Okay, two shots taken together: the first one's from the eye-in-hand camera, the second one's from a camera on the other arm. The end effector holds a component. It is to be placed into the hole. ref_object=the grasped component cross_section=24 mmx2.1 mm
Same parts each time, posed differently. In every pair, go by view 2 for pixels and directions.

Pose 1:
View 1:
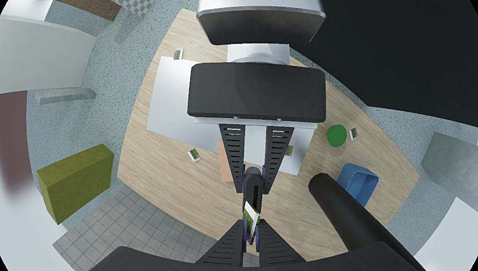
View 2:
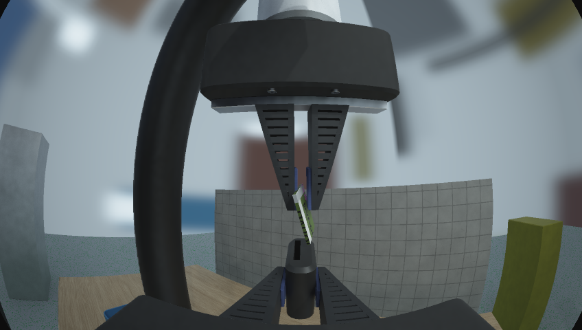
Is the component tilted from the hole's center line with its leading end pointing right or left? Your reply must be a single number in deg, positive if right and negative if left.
15
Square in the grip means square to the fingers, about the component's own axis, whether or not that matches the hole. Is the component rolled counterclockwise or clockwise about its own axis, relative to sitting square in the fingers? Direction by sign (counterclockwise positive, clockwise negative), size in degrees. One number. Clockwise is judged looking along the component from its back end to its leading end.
-14
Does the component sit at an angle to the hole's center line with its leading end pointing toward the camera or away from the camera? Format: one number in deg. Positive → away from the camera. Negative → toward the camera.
3
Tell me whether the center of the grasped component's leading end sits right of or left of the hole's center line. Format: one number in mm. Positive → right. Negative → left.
8.5
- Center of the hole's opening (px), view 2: (297, 249)
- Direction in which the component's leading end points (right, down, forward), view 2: [0.27, 0.96, 0.10]

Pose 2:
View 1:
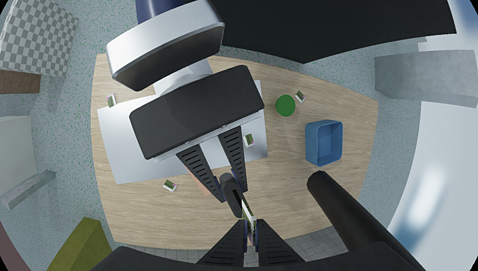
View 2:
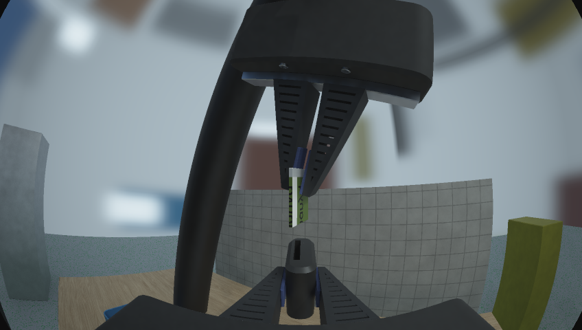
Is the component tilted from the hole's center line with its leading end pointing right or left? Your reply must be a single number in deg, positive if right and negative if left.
0
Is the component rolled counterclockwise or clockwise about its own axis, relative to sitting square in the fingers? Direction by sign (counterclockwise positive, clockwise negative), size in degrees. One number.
-2
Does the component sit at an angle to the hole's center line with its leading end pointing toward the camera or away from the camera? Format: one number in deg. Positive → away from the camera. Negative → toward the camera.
-7
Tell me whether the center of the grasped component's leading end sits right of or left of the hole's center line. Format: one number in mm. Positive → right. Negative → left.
1.2
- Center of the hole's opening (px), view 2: (297, 249)
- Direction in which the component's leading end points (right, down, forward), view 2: [0.00, 1.00, -0.07]

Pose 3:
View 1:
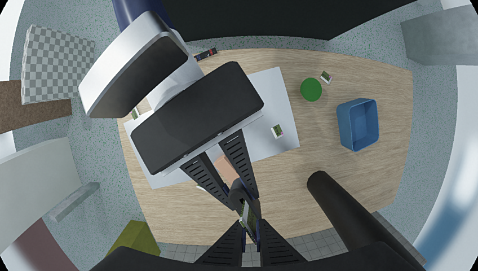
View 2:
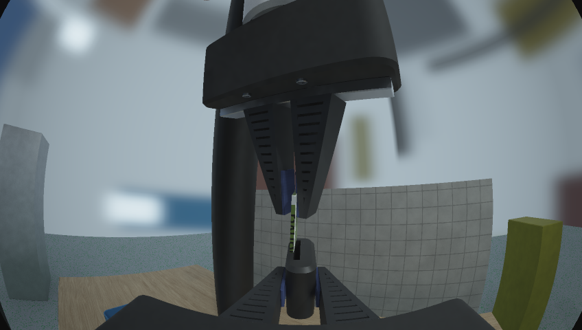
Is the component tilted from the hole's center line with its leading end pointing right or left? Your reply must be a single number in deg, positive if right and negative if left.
-3
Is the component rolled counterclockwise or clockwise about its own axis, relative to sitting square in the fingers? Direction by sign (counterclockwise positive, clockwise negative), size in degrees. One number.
26
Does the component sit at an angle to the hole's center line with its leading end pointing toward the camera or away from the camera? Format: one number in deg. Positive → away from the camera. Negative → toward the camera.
-1
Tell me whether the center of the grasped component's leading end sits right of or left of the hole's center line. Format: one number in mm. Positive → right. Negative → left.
-2.1
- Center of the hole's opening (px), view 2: (297, 249)
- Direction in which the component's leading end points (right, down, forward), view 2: [-0.04, 1.00, 0.05]
